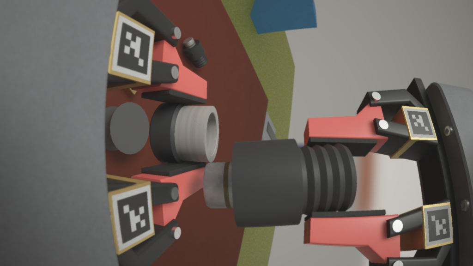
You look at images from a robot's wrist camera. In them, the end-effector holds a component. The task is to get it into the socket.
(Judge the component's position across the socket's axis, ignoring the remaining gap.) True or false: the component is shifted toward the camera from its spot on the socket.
True
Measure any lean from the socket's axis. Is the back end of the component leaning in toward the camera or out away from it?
away
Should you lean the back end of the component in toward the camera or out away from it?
toward
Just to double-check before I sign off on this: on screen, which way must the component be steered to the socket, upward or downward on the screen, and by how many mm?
Upward, 21.4 mm
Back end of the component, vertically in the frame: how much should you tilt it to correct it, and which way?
5°, down
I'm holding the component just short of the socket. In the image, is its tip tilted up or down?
Down
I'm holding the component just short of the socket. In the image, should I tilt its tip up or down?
Up
